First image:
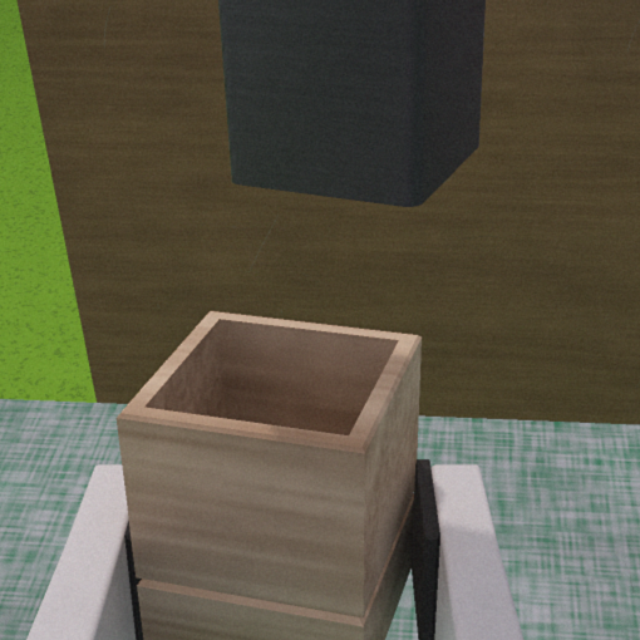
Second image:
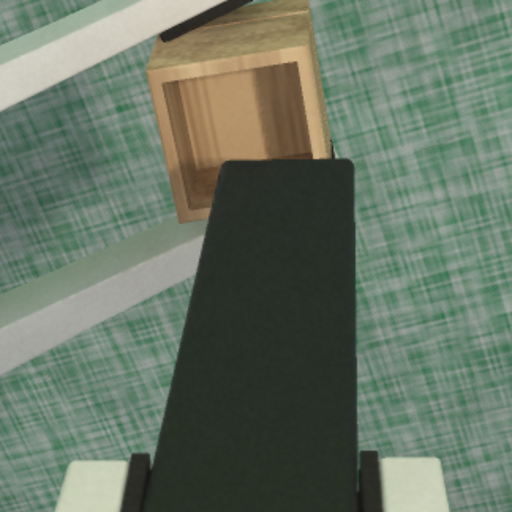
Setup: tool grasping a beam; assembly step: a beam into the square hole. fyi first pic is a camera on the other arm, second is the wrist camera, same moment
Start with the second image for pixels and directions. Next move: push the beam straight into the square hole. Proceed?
No. Roll the beam 8° counterclockwise, as seen from its tail end. Shift the beam 8.3 mm left and 5.4 mm to the near side. Then push it straight in.
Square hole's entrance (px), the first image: [278, 371]
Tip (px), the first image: [359, 162]
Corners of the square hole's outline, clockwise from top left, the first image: [219, 318], [399, 340], [348, 435], [143, 407]
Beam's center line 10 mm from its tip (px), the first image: [357, 62]
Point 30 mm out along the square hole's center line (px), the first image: [267, 91]
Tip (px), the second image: [288, 222]
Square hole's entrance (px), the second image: [241, 137]
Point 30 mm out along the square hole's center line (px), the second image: [233, 205]
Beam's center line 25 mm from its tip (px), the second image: [282, 290]
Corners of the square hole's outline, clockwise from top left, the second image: [161, 82], [297, 61], [318, 190], [189, 210]
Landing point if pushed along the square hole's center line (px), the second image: [290, 173]
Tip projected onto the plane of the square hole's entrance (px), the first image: [358, 352]

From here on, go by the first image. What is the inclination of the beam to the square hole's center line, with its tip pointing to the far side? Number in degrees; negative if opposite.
1
